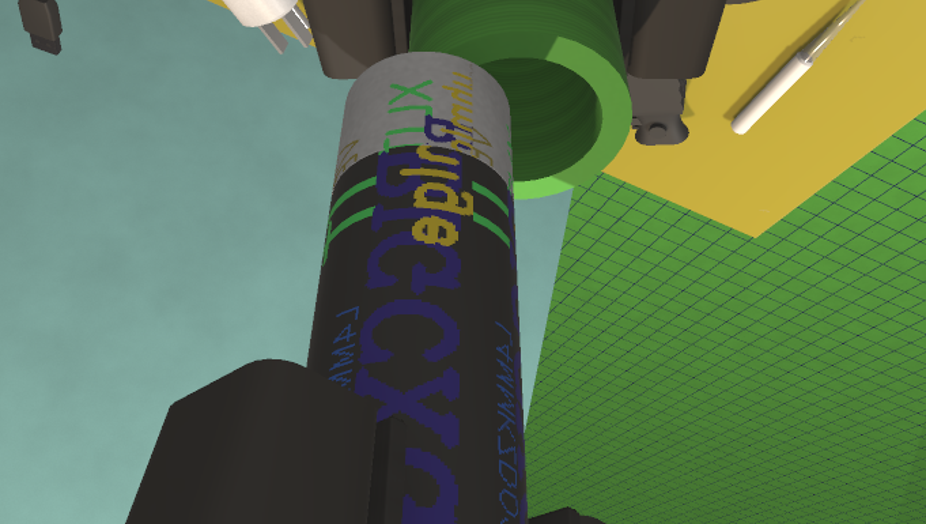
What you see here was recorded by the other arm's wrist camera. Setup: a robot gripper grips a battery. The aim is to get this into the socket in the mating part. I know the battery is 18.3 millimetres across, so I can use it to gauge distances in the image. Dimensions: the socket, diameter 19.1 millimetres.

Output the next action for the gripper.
Move the battery 10 mm to the right and 2 mm away from the viewer. Then slide it straight in.

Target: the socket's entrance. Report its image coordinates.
(517, 124)

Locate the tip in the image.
(427, 114)

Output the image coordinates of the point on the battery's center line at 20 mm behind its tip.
(420, 257)

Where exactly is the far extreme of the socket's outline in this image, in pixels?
(514, 181)

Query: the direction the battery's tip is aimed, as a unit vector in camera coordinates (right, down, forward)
[0.00, -0.75, 0.66]

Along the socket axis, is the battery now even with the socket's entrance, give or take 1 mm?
yes

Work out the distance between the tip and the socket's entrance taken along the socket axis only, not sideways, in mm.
0

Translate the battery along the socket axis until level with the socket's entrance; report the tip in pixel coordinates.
(427, 113)

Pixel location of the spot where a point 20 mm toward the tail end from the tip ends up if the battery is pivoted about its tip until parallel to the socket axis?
(420, 257)

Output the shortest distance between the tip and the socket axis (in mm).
10
